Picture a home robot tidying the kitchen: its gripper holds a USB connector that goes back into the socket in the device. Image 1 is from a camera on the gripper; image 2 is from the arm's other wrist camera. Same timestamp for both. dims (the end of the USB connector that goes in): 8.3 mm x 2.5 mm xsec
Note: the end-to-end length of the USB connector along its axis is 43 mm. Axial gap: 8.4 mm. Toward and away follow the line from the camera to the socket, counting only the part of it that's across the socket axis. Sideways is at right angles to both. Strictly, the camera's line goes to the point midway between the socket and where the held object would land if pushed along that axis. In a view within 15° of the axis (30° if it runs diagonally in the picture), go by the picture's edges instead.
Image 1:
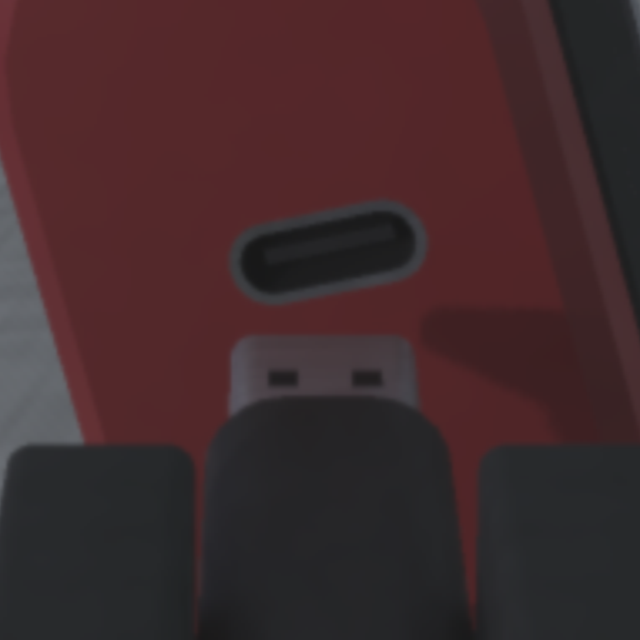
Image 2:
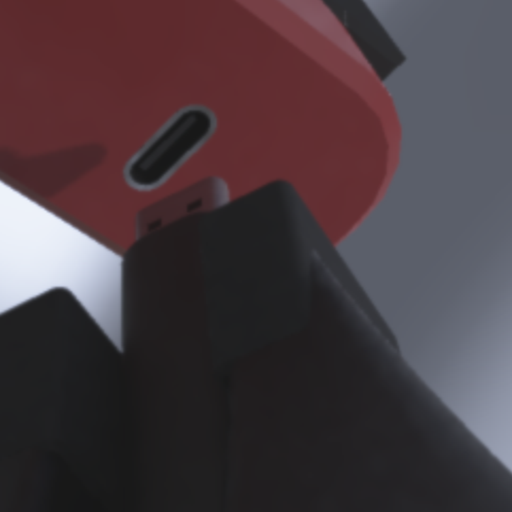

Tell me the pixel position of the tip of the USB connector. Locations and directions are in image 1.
(323,355)
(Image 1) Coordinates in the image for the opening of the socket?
(327,252)
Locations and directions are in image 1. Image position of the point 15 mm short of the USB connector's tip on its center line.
(333,606)
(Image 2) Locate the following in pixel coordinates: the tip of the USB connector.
(180,202)
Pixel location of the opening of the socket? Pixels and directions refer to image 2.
(169,148)
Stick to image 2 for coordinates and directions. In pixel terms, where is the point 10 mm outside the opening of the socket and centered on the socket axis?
(194,214)
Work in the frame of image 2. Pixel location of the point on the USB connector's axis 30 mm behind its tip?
(202,473)
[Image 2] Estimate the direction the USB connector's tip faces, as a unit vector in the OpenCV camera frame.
[0.11, -0.54, 0.83]
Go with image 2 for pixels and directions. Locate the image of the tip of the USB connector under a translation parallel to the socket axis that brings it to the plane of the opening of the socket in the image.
(160,147)
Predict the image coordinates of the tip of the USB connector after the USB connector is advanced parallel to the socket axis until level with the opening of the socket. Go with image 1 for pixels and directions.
(340,264)
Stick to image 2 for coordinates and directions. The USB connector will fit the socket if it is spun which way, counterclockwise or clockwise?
counterclockwise
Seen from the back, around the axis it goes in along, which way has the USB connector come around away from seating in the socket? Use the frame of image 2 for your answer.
Clockwise
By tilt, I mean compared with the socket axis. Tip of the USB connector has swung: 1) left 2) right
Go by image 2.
2
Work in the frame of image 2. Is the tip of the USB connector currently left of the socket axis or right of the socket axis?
left
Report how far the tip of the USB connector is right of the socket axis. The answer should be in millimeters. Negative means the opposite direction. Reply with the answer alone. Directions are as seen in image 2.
-0.7
